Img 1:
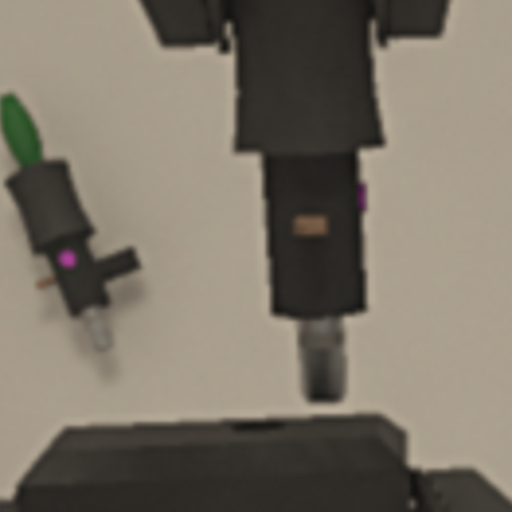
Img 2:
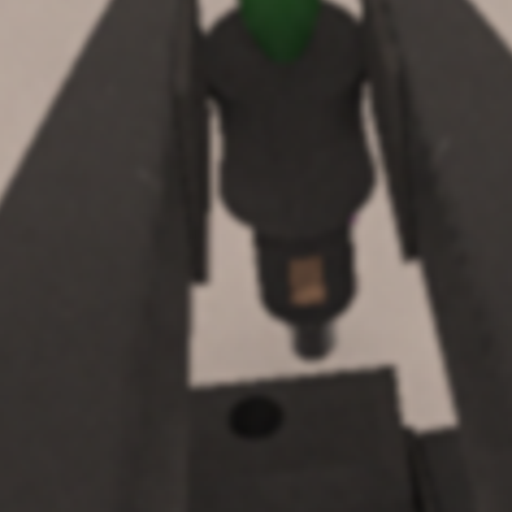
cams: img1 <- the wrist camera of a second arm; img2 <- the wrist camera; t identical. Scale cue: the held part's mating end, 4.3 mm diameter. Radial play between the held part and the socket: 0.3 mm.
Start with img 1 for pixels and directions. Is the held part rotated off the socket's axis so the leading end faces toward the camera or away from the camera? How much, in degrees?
0°
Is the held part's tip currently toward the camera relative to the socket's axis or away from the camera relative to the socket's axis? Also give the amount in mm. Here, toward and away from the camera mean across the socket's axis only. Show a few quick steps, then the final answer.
Img 1: leading end at (325, 401), socket at (258, 426)
Img 2: leading end at (313, 347), socket at (255, 417)
Let g be the gap along the axis, d the offset away from img 1's camera, and s the offset to the right in img 1
s ≈ 5.8 mm
In img 1 it looks 1.8 mm out along the axis: 0.98 g + 0.2 d = 1.8
In img 2 it looks 5.2 mm out along the axis: 0.61 g + 0.79 d = 5.2
Solving: g = 0.6 mm, d = 6.1 mm
Answer: away, 6.1 mm
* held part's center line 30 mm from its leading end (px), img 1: (303, 46)
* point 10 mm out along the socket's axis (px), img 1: (250, 308)
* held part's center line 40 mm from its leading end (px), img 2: (280, 9)
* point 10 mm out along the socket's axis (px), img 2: (246, 343)
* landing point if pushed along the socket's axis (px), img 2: (314, 352)
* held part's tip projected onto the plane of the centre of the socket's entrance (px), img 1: (325, 408)
